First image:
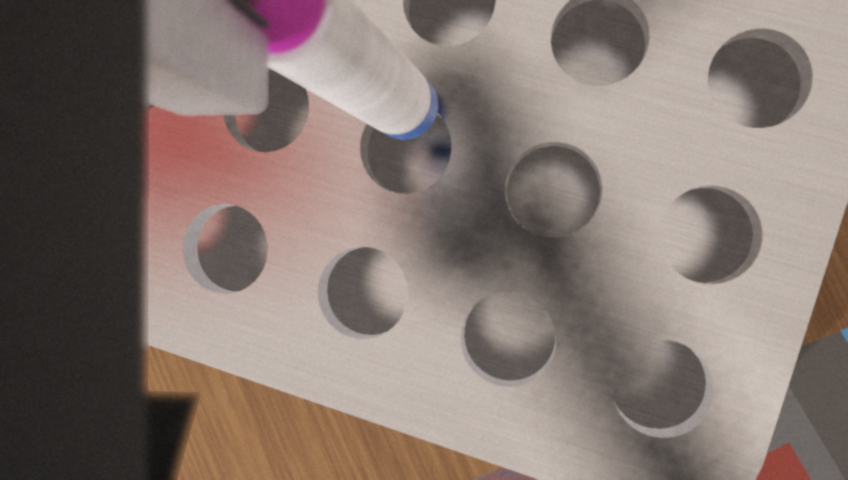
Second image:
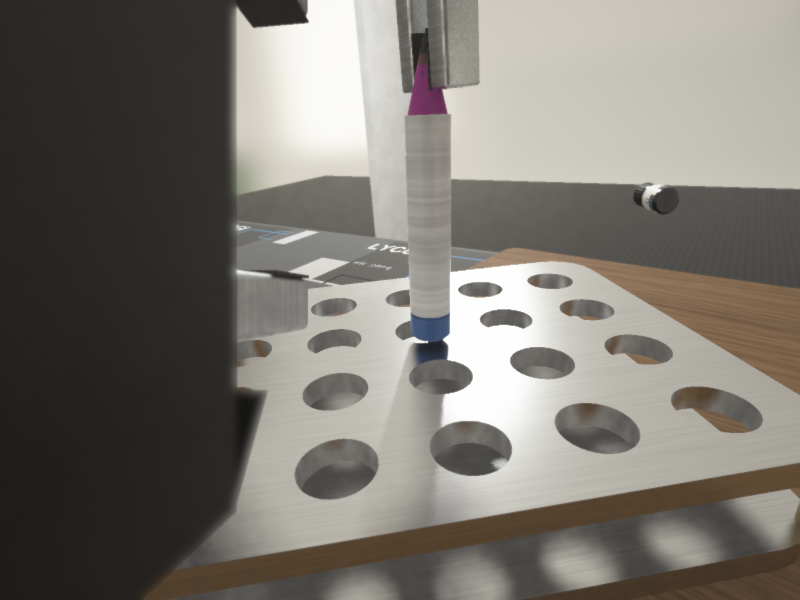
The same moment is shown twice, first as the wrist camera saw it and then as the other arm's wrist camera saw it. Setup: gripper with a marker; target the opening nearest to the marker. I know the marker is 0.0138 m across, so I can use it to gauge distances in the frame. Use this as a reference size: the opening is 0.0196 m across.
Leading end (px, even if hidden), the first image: (405, 106)
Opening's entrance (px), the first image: (405, 147)
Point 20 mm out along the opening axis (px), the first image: (386, 134)
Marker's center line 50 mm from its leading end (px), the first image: (332, 48)
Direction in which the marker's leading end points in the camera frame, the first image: [0.19, 0.00, 0.98]
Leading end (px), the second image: (430, 334)
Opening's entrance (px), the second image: (421, 330)
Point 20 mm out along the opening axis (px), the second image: (418, 279)
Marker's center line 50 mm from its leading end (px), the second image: (428, 189)
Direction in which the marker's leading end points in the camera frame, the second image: [0.04, 0.93, 0.37]
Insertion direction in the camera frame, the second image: [0.07, 0.92, 0.39]
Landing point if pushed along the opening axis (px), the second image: (430, 339)
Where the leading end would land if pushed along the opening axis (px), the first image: (407, 108)

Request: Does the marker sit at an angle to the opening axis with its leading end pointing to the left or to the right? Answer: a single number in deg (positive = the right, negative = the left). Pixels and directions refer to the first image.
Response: 2

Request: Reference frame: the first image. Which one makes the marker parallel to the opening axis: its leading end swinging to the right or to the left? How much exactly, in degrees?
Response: Left, 2°

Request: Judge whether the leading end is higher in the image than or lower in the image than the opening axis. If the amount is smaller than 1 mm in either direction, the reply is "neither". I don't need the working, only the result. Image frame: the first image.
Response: Higher

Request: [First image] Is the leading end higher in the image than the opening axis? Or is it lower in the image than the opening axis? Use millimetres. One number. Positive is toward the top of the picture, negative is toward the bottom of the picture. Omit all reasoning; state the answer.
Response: 8
